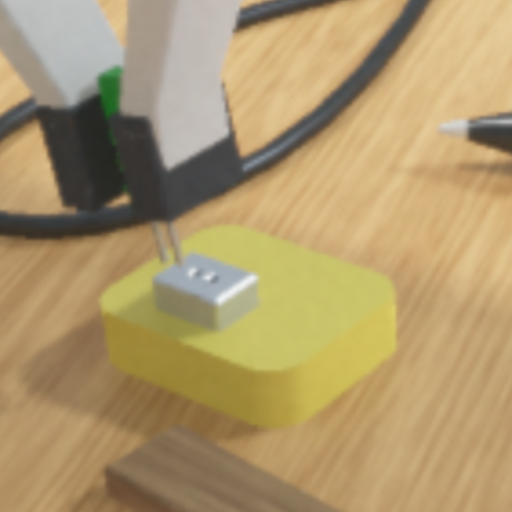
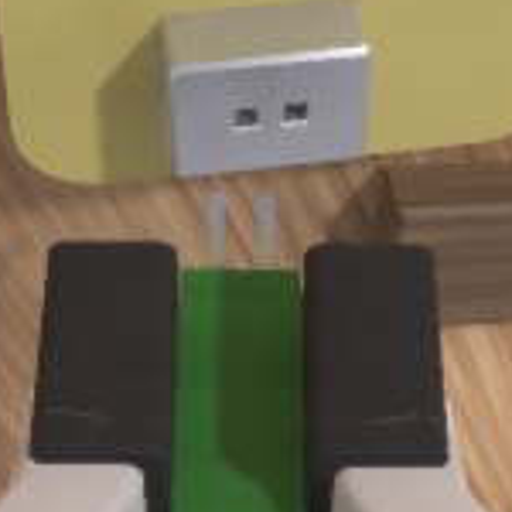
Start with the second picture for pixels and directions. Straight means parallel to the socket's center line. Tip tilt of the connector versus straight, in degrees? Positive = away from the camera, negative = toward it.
+2°
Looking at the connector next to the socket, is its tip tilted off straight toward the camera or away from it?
Its tip is tilted off away from the camera.
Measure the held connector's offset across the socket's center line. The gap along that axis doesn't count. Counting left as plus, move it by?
-3.3 mm
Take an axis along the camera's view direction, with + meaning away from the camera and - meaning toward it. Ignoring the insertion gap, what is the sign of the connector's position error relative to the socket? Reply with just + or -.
+
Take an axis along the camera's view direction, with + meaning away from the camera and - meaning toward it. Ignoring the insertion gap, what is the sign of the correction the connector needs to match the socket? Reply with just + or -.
-
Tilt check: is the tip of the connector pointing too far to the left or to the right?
right
